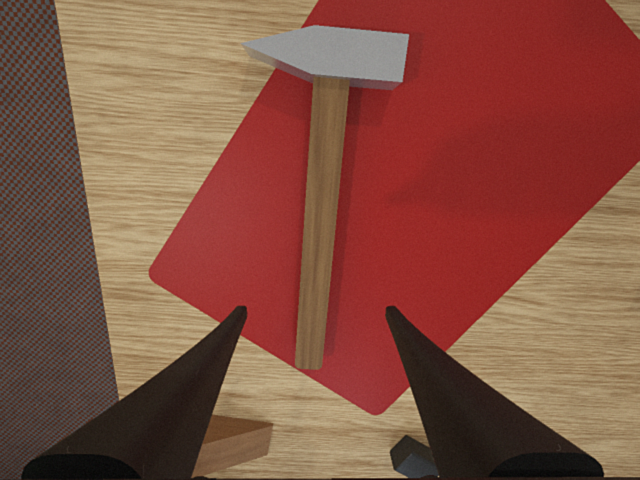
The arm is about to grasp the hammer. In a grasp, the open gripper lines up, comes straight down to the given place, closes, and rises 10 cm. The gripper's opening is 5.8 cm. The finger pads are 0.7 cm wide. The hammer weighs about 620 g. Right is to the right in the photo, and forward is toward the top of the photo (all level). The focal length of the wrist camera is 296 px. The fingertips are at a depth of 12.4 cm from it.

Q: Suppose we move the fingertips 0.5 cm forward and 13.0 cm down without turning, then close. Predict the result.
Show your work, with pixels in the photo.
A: Open fingertips: (282, 225) and (351, 225)
Their height above the table: 1.2 cm
Way in: clear.
The fingers overlap it by 0.9 cm from their tips.
Width at the pads: 2.5 cm
Once gripped, the pads press on it about 5° from head-on.
Weight: about 620 g
Center of mass: (335, 86), 10.6 cm horizontally from the middle of where it's gripped
That's more twist than the pads can resist.
Answer: It swings in the fingers, since they grip too far from its center of mass.

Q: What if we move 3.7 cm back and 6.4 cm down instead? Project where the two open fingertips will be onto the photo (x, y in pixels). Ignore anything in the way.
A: (273, 311) and (360, 311)

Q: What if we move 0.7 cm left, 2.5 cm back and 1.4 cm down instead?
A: (243, 342) and (362, 342)

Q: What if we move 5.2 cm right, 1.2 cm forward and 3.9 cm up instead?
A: (398, 345) and (601, 345)

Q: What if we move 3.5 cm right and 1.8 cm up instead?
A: (333, 337) and (492, 337)
